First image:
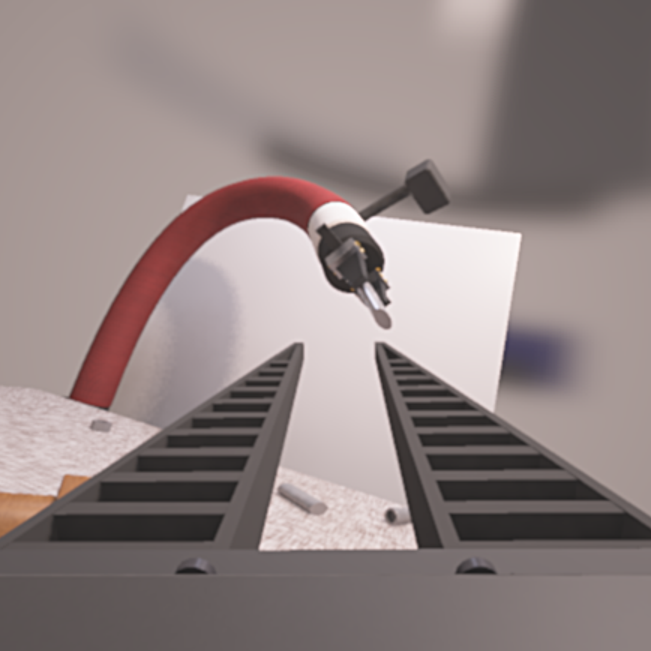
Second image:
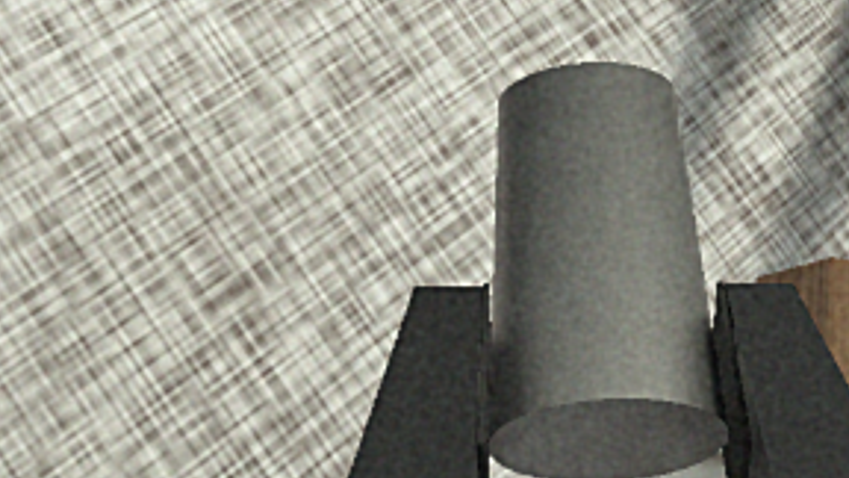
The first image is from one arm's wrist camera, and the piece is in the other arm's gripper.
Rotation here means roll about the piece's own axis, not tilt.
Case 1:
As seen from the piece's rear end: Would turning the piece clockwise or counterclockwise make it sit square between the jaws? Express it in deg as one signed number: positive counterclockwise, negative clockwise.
-5

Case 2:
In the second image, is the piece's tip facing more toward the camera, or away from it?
Away

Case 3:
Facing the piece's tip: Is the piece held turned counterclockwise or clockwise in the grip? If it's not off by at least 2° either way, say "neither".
Clockwise

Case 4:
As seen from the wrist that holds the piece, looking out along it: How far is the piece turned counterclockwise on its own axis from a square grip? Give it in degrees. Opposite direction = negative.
+5
